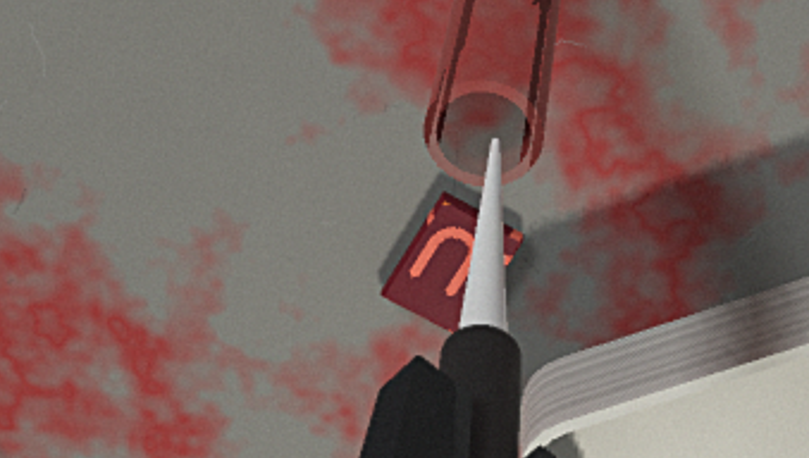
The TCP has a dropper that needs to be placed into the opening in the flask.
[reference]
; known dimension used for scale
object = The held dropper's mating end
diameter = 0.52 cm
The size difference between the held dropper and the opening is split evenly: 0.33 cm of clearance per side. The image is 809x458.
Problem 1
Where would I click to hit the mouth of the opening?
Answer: (483, 134)
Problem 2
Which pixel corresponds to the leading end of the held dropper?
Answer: (495, 141)
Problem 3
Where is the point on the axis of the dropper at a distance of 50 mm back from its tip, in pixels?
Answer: (480, 372)
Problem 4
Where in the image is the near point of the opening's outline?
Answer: (490, 92)
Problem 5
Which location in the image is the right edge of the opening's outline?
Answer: (530, 143)
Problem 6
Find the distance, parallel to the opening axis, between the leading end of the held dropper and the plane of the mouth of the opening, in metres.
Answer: 0.0056 m
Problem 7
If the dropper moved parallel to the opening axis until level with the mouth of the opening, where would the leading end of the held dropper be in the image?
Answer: (499, 119)
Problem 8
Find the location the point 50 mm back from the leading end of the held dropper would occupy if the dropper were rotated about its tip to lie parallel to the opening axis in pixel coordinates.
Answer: (453, 392)
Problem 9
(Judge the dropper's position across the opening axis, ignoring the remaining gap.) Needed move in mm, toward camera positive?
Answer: -2.4 mm
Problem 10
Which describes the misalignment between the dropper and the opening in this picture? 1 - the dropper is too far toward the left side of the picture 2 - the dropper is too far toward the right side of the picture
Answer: 2
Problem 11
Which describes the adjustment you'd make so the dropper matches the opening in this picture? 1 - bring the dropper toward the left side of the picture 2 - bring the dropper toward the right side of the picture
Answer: 1
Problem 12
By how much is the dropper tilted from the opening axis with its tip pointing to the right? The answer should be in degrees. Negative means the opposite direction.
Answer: -2.5
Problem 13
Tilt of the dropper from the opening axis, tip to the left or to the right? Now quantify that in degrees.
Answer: left, 2.5°
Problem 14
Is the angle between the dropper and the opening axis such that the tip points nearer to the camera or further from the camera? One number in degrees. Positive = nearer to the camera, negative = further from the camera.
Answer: -3.3
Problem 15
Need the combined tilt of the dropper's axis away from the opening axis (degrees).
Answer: 4.2°
